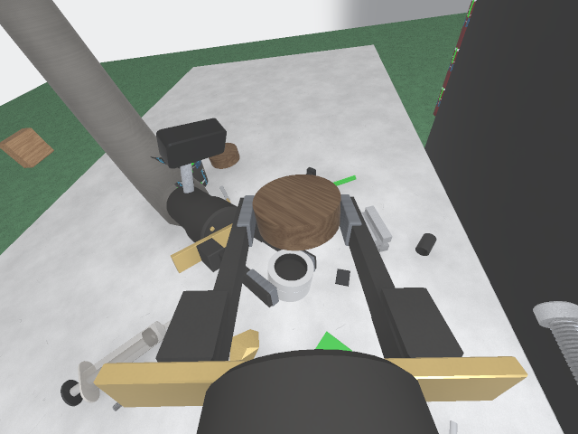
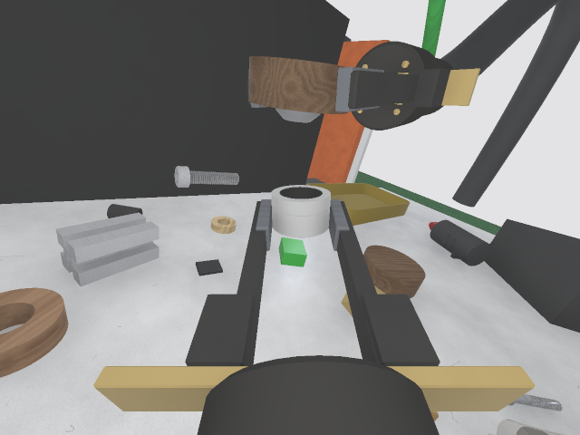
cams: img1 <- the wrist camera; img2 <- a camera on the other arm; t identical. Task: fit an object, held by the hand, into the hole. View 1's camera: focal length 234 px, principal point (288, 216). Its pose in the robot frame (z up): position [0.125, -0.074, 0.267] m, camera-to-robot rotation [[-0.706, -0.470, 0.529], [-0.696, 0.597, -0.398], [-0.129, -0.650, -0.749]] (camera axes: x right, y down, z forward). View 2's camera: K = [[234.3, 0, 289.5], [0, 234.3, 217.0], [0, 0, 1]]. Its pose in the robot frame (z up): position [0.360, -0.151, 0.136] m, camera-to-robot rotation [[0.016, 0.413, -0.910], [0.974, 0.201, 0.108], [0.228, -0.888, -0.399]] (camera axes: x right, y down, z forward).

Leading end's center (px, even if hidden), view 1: (299, 228)
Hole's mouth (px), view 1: (290, 266)
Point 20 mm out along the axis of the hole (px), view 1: (292, 251)
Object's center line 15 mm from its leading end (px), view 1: (297, 212)
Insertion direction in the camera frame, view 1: [-0.06, 0.75, 0.66]
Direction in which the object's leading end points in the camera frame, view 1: [0.11, 0.76, 0.63]
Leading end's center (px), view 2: (297, 120)
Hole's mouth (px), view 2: (300, 192)
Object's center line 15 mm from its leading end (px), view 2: (300, 92)
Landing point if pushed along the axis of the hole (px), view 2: (296, 191)
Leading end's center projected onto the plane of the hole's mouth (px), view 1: (294, 265)

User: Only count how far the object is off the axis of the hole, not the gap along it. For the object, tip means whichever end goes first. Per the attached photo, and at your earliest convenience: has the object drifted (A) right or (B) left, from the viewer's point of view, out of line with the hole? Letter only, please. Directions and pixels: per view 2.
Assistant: B

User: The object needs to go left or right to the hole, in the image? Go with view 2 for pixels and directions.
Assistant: Right

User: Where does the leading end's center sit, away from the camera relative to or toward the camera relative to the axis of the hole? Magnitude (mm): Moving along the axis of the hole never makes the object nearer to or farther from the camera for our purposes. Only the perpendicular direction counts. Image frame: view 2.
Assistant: 1.7 mm away

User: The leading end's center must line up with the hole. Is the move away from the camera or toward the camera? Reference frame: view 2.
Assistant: Toward

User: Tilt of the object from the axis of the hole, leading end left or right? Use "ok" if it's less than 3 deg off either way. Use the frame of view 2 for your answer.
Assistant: Left

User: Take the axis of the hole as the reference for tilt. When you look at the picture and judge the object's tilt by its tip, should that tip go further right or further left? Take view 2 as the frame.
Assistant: The tip should go further right.

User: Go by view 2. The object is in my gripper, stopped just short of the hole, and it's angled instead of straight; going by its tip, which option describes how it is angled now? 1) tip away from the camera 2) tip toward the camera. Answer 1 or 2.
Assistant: 1

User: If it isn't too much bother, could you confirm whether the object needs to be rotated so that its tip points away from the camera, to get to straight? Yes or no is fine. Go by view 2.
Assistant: No

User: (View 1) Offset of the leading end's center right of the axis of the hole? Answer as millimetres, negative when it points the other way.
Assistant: +3.4
